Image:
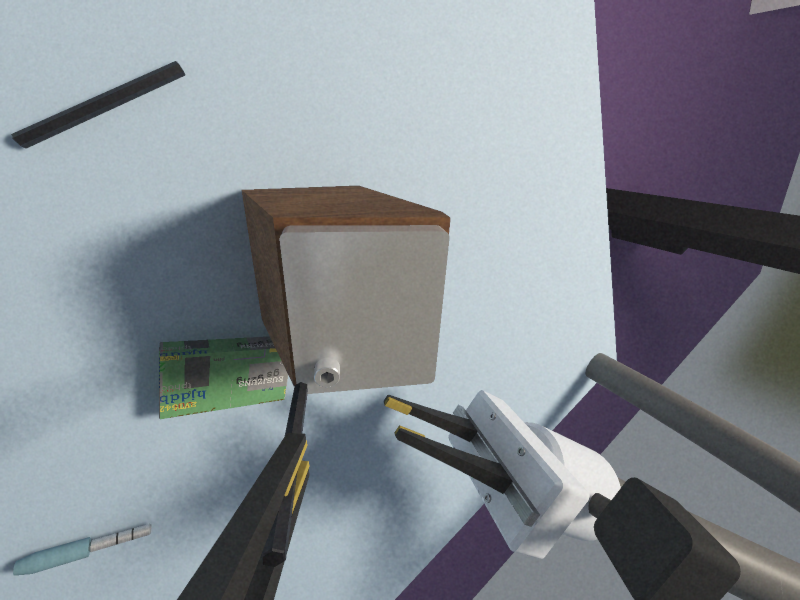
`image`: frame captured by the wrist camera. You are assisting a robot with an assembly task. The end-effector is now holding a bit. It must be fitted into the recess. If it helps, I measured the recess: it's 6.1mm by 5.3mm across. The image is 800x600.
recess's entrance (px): (327, 377)
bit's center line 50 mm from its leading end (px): (284, 493)
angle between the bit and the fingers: 13°
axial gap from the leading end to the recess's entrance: 2.2 mm
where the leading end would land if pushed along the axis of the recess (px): (301, 383)
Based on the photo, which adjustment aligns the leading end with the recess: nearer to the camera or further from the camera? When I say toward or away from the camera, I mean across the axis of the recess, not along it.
nearer
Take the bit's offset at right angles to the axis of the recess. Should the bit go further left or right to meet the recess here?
right
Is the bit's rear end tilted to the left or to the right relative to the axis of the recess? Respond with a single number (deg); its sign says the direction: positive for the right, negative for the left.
-1
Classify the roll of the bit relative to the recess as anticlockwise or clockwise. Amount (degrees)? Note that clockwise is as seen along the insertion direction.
anticlockwise, 1°
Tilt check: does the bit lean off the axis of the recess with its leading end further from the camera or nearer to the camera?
further
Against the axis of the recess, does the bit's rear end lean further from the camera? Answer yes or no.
no
